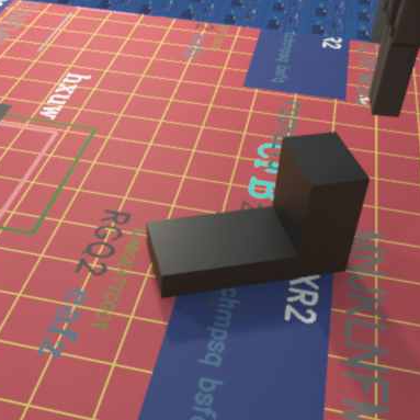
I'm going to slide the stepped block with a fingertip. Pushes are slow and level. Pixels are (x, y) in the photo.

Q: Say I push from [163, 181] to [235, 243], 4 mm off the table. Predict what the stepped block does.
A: It slides, and turns counterclockwise by about 25° (seen from above).
